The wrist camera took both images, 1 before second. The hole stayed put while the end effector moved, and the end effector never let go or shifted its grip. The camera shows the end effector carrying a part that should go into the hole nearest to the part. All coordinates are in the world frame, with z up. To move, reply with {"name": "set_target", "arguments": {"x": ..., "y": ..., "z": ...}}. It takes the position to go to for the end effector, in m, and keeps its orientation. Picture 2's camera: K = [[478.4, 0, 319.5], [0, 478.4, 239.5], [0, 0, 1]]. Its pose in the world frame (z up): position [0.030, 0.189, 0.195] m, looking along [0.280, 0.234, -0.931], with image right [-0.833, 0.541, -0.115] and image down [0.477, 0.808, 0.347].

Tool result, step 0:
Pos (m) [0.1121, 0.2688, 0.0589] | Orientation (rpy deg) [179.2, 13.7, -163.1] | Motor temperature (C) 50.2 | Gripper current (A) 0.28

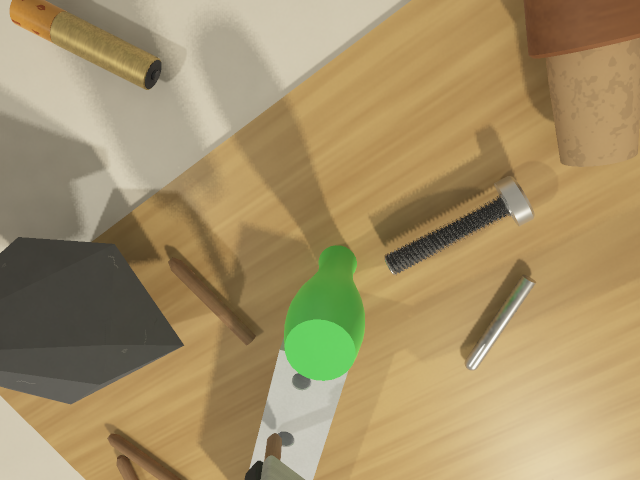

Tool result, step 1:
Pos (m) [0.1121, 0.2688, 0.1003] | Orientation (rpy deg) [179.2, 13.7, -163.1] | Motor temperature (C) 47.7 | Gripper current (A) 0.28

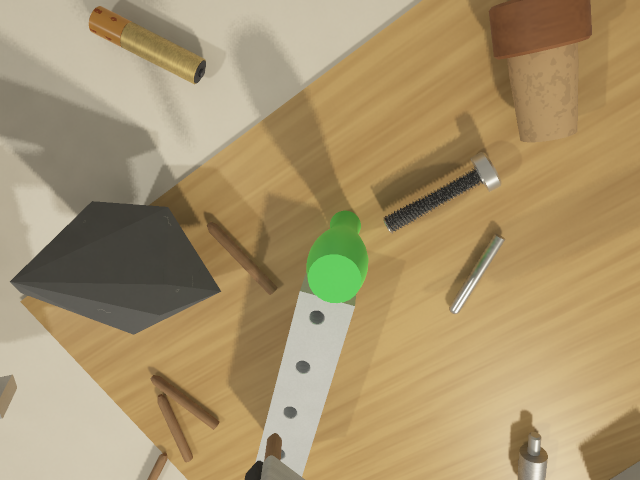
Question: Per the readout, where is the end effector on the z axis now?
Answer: 0.1003
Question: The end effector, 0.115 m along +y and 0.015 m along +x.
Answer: {"name": "set_target", "arguments": {"x": 0.1271, "y": 0.3838, "z": 0.1003}}
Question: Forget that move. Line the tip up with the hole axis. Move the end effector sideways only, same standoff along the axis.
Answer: {"name": "set_target", "arguments": {"x": 0.1111, "y": 0.2726, "z": 0.1003}}
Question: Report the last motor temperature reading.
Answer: 47.7 C
